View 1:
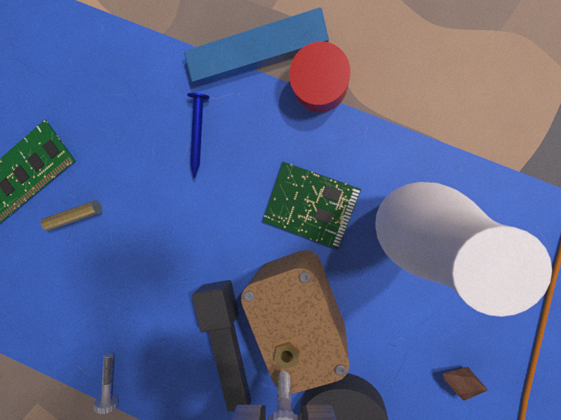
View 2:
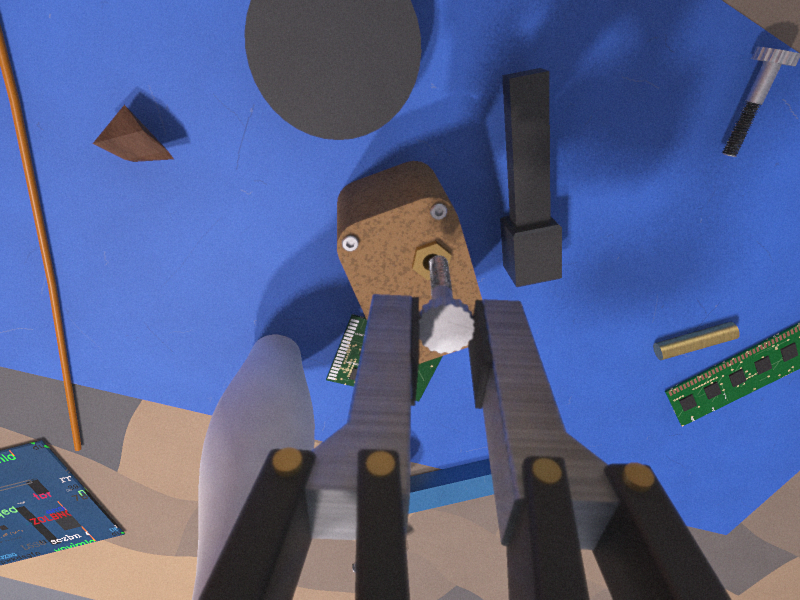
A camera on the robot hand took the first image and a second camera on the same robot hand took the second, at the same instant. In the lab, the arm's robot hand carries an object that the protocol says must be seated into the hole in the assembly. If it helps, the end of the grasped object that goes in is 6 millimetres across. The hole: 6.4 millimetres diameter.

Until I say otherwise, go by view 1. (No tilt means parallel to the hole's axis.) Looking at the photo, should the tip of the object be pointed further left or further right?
It should be pointed further right.

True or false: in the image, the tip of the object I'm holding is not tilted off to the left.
False

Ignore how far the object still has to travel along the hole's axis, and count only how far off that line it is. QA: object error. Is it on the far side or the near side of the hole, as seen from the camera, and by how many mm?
Far side, 4.6 mm

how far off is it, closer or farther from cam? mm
farther, 4.6 mm
